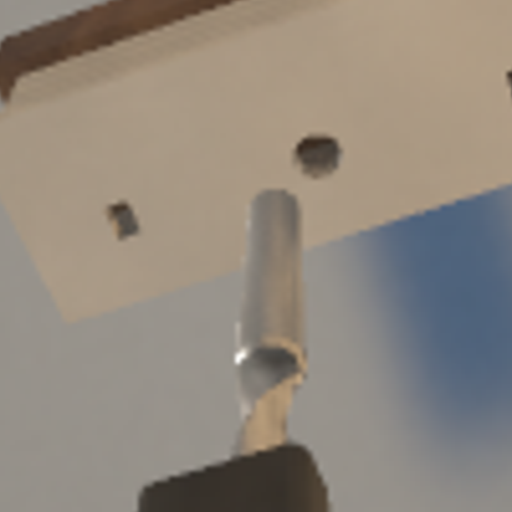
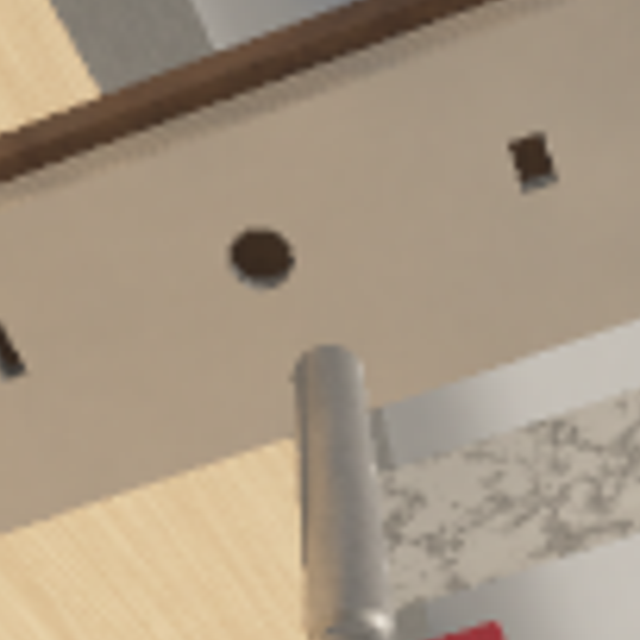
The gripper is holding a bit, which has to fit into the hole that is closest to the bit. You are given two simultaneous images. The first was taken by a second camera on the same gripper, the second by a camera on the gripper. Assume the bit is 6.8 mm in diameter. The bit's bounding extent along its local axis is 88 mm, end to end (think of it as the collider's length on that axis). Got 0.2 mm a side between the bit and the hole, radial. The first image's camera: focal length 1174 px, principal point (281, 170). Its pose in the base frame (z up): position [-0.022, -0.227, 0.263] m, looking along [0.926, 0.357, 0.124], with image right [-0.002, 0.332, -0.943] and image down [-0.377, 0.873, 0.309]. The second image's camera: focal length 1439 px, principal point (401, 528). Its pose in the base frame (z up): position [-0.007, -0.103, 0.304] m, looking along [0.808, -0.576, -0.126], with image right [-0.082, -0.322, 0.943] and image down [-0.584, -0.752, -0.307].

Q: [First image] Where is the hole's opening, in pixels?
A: (318, 156)

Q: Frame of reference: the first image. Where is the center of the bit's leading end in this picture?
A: (274, 210)

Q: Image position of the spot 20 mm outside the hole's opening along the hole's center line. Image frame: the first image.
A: (327, 224)

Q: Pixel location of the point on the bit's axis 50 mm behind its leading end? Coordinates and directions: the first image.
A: (270, 429)

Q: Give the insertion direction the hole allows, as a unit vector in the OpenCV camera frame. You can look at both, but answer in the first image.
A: [-0.03, -0.46, 0.89]

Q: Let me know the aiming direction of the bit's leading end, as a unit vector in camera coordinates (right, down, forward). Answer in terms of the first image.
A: [0.00, -0.35, 0.94]

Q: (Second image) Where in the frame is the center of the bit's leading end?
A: (328, 371)

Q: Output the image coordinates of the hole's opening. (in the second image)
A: (260, 259)

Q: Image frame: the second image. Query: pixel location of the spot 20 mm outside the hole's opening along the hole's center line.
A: (254, 332)

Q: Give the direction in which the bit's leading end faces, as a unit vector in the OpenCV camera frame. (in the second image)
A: [-0.09, -0.60, 0.79]

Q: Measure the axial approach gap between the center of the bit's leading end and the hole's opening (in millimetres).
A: 22.0 mm

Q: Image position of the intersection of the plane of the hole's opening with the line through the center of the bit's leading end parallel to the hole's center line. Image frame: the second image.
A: (326, 288)

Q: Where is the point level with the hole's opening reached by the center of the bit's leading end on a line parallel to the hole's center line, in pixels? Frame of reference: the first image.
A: (270, 136)

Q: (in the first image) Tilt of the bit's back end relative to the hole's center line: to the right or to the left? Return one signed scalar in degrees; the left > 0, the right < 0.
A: 1

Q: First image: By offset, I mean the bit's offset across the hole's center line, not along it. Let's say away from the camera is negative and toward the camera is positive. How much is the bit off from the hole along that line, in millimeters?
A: +4.0 mm

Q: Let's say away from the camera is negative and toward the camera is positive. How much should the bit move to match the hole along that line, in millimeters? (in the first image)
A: -4.0 mm

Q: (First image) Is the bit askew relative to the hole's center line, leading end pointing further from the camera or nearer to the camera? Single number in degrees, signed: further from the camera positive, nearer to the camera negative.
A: 7

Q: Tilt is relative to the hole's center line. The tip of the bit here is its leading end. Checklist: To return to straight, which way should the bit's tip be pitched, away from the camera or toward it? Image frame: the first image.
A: The tip should be pitched 7° toward the camera.
